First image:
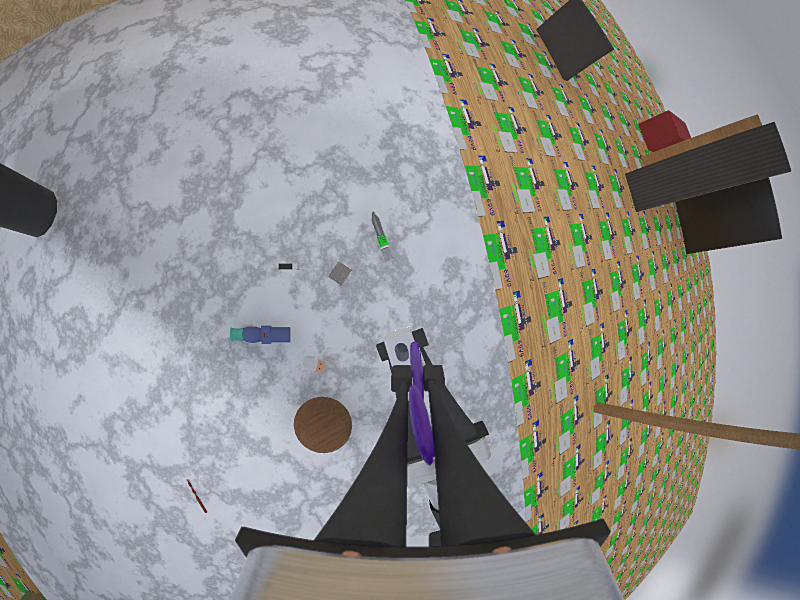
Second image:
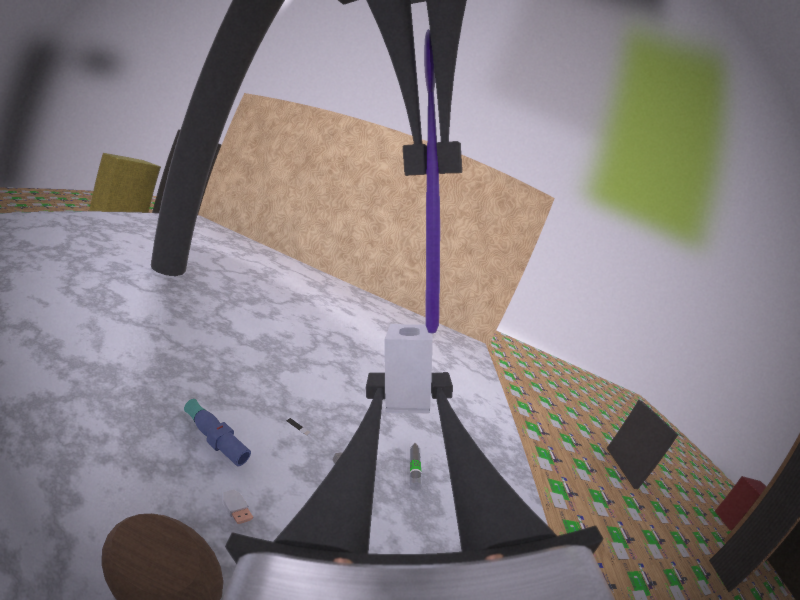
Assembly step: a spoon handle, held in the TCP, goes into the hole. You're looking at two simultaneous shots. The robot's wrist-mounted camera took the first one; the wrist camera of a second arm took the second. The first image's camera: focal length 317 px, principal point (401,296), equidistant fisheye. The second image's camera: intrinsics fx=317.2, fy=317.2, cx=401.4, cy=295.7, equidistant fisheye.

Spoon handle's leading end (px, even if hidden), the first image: (415,347)
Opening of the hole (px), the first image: (401,352)
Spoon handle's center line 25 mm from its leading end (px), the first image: (415,354)
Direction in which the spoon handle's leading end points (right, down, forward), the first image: [0.02, -0.03, 1.00]
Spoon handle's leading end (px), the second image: (432,331)
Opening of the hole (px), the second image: (409,331)
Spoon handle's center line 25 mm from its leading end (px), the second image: (432,281)
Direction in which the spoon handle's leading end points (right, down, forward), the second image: [0.00, 0.98, 0.17]
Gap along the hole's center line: 0.2 mm
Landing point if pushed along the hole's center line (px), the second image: (432,331)
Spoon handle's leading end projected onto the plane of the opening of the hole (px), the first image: (415,347)
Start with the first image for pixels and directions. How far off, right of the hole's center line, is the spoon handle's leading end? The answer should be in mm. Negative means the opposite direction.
+10.6
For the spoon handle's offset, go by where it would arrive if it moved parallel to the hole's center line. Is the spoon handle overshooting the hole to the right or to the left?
right
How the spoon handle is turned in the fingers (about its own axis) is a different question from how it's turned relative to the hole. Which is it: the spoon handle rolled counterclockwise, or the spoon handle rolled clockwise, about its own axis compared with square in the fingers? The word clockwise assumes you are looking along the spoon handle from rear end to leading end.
Counterclockwise
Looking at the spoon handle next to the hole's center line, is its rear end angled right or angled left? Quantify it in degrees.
0°
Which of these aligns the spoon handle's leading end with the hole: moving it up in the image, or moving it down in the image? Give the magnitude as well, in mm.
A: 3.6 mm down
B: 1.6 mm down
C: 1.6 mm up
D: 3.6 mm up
A
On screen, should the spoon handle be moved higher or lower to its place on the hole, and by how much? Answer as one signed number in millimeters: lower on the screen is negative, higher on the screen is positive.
-3.6 mm
